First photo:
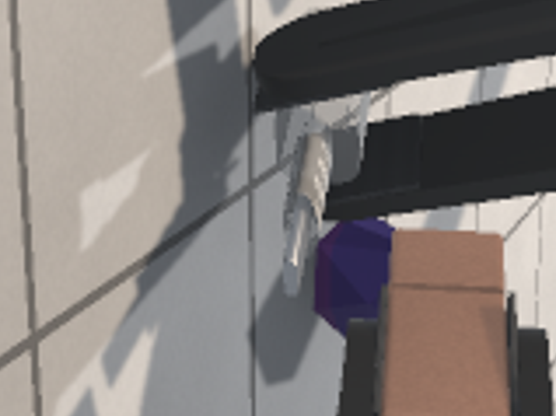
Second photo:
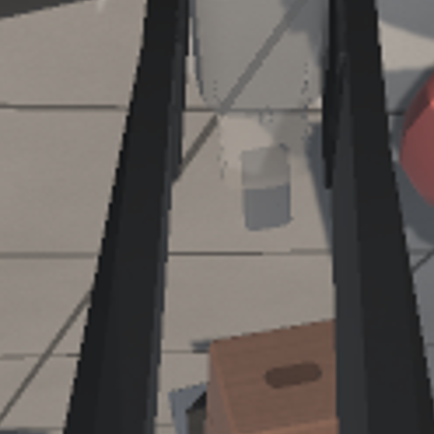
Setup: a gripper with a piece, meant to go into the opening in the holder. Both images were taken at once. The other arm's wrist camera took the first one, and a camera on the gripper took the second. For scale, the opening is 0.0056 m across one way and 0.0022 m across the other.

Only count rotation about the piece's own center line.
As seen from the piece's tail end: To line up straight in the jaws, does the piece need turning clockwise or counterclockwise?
Clockwise
